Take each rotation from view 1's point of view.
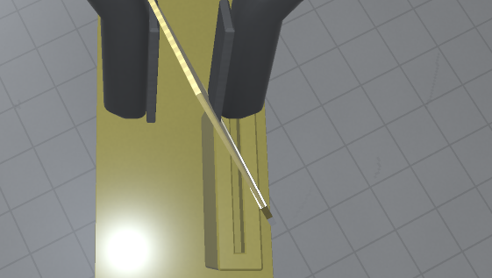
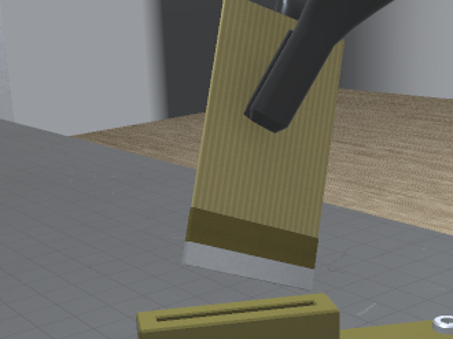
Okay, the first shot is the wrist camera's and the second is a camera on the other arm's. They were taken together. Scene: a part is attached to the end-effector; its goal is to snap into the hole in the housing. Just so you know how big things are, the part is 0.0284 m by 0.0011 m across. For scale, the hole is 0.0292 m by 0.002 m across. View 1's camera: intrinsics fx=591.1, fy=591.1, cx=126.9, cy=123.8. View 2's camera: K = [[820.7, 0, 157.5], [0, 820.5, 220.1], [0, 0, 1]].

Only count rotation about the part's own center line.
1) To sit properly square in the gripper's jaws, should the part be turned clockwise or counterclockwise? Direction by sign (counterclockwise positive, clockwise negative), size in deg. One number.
-19
